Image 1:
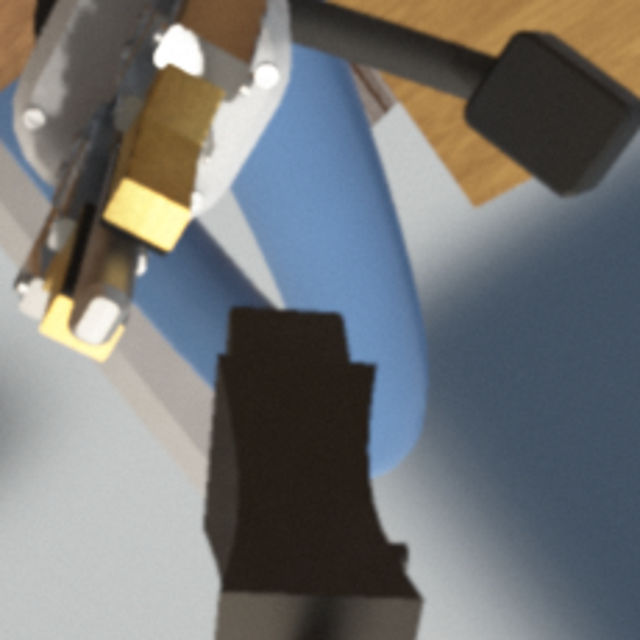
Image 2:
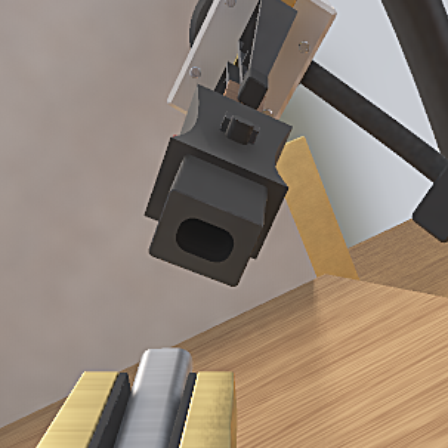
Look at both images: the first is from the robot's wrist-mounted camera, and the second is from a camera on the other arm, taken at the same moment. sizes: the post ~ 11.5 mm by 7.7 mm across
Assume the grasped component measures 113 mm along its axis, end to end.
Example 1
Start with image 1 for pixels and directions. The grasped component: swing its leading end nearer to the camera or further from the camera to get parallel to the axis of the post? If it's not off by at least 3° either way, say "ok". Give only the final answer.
ok
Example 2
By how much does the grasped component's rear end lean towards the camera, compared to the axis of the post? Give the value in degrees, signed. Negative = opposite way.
1
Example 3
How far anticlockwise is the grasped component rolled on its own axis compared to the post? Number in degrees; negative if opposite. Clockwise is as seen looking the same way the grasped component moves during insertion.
25
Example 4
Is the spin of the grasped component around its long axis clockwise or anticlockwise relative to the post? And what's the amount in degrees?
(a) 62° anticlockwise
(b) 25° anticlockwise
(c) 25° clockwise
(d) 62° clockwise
b
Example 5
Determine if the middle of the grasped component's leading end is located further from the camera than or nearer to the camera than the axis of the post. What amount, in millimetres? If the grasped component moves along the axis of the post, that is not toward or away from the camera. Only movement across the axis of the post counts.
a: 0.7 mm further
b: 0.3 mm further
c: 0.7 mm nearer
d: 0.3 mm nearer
a
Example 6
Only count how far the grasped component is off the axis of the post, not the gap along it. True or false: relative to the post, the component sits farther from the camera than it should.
True
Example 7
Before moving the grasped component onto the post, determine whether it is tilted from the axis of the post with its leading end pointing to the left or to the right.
left
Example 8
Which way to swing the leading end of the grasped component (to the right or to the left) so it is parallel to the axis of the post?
right
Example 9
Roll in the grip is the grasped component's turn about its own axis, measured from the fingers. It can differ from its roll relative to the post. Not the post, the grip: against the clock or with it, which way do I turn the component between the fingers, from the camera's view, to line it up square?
against
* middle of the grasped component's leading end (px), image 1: (280, 367)
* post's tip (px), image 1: (97, 321)
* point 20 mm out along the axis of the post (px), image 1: (79, 394)
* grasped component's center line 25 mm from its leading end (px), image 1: (288, 466)
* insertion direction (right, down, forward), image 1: [-0.03, -0.54, 0.84]
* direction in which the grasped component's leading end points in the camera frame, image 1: [-0.08, -0.53, 0.84]
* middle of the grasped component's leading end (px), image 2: (204, 240)
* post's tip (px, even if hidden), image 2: (168, 358)
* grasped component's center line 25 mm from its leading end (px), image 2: (217, 195)
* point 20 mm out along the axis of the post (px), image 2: (179, 314)
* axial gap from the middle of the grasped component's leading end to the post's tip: 5.9 mm
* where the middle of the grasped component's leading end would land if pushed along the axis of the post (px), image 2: (202, 252)
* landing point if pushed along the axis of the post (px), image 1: (280, 347)
